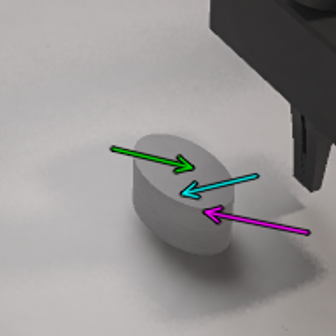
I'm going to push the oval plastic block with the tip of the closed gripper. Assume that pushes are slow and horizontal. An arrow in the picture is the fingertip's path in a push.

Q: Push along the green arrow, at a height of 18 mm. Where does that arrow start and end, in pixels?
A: From (112, 148) to (191, 167)

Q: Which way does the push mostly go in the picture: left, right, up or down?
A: right

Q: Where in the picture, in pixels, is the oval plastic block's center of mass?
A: (182, 193)

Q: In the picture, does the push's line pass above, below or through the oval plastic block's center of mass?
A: Above it

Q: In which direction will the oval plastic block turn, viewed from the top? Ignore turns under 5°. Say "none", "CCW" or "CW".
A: CW
